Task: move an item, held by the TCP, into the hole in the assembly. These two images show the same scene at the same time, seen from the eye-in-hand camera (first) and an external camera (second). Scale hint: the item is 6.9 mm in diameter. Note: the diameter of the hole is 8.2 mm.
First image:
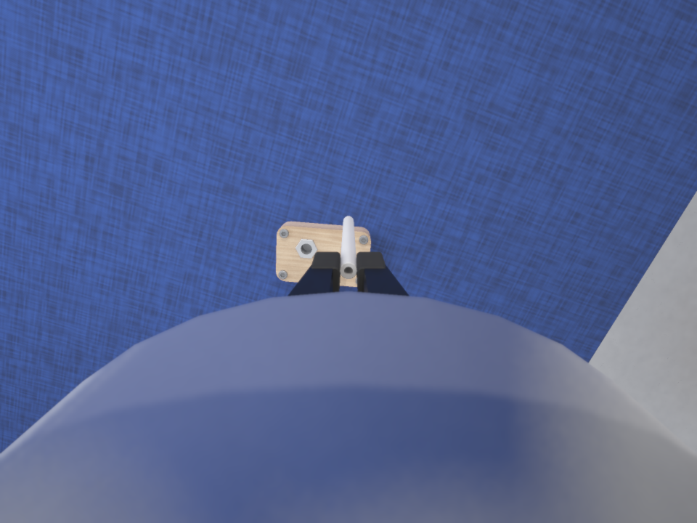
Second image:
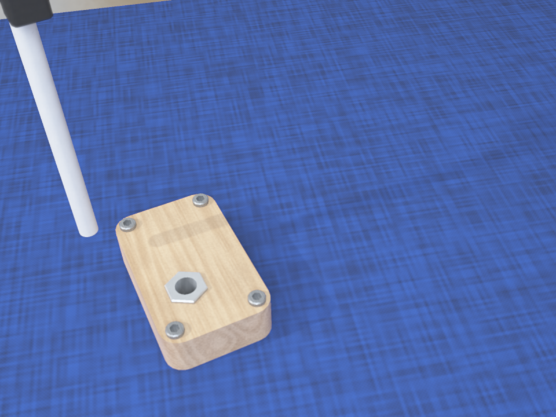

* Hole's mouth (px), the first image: [306, 249]
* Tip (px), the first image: [348, 221]
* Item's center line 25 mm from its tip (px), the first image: [348, 229]
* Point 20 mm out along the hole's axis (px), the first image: [302, 257]
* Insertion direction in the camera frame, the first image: [0.02, -0.30, 0.95]
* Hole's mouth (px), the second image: [185, 285]
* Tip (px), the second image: [88, 230]
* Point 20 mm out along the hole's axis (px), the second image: [179, 249]
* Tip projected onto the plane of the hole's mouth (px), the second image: [97, 256]
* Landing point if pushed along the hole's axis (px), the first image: [348, 217]
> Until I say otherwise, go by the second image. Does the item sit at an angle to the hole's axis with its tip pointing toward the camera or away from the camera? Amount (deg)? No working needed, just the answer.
1° toward
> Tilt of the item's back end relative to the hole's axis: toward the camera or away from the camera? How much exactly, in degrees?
1° away
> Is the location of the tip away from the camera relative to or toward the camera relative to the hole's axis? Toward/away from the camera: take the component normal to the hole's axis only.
Away
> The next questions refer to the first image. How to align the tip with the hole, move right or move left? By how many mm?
30.7 mm left
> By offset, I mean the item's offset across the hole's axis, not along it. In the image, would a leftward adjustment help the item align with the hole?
Yes
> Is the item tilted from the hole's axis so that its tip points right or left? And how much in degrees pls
1° left
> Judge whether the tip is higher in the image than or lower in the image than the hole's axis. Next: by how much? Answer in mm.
23.4 mm higher
